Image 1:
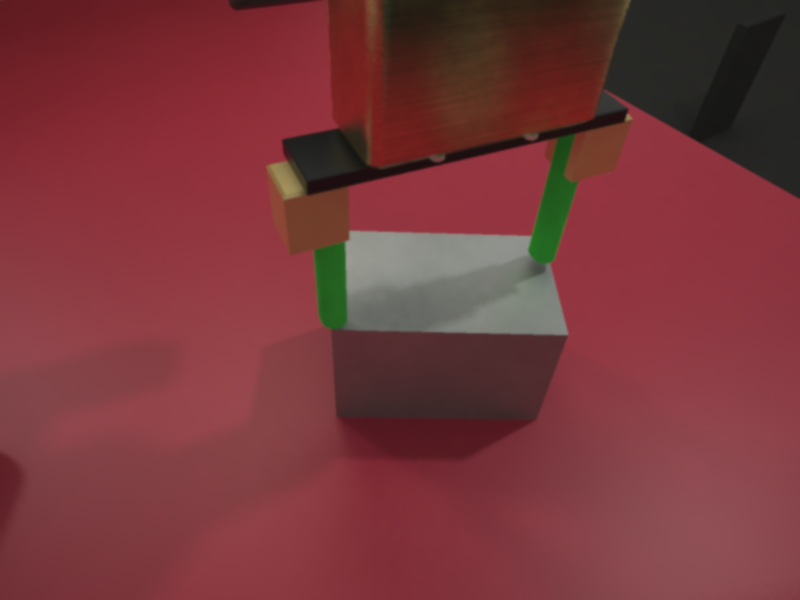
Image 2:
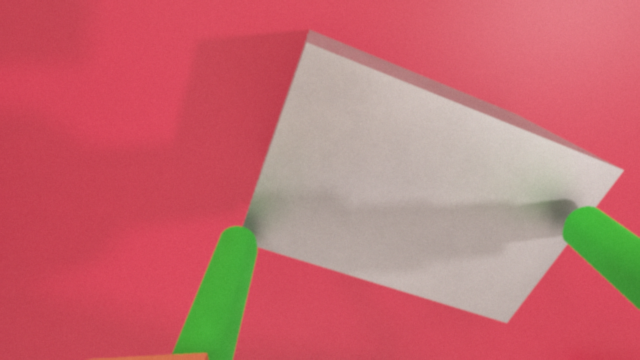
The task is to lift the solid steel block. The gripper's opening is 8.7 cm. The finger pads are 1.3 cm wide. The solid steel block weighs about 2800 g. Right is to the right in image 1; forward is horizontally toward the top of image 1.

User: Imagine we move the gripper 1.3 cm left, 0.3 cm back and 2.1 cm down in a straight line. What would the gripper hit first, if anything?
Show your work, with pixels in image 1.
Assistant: Path of the gripper's tip: [443, 284] to [410, 322]
Height above the table: 6.7 cm to 4.6 cm
After 0.6 cm, a finger hits the solid steel block at [539, 272].
Answer: The solid steel block
